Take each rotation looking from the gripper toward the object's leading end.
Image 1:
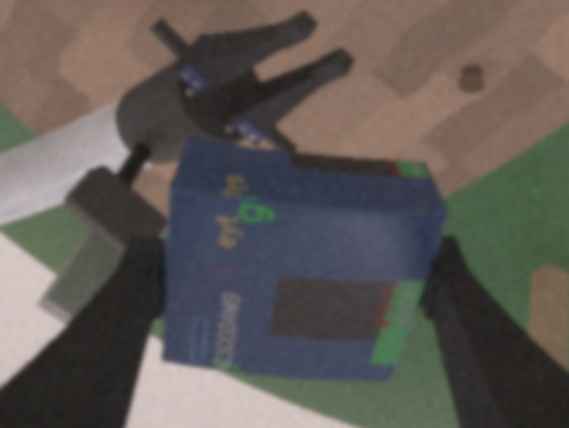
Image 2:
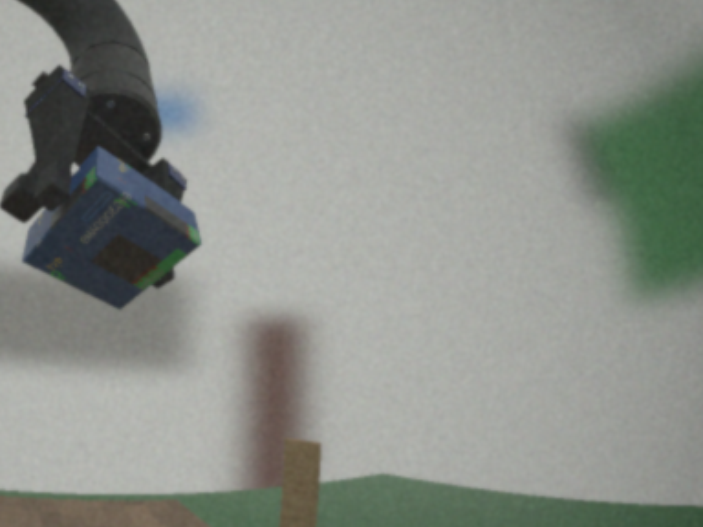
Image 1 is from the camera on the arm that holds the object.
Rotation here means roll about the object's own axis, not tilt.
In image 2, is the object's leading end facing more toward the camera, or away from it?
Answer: Toward
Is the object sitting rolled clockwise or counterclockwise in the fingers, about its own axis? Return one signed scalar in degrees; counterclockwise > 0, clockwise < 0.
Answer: -8
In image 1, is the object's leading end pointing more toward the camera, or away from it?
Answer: Away
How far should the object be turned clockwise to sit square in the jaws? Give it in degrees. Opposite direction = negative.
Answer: -8
